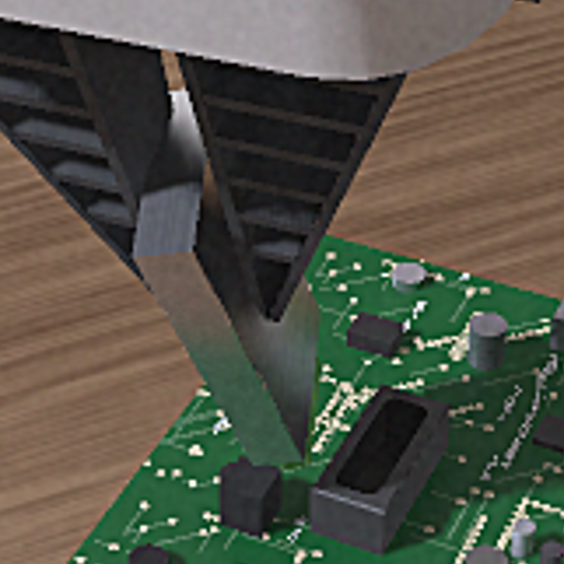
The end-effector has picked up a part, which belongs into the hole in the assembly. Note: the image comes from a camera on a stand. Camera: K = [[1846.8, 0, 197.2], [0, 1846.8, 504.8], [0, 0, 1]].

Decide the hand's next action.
Swing the part's rear end 16° right and 15° to the far side, pivoting on its tip. Turn it 18° clockwise, as seen from its rear end. Shift the part 13.2 mm right. Then guide it straight in.
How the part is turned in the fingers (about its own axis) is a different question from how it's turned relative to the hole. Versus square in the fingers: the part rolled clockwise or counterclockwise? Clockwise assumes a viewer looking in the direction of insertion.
Counterclockwise
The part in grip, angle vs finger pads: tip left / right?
Right
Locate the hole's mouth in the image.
(382, 445)
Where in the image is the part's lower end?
(302, 416)
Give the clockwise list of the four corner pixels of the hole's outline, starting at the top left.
(388, 395), (431, 408), (375, 497), (331, 483)
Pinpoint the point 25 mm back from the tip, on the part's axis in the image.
(257, 328)
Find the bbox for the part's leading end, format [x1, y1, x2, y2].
[282, 365, 321, 469]
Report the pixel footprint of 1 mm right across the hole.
6.1
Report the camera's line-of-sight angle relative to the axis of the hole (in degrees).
47°
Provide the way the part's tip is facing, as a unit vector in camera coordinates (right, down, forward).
[0.32, 0.49, 0.81]
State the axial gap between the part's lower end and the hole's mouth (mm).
6.0 mm
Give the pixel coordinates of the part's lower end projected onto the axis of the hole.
(383, 418)
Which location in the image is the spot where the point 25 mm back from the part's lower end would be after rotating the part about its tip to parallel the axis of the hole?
(303, 295)
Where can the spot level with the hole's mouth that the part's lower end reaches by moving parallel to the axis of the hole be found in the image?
(302, 443)
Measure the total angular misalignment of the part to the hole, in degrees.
22°
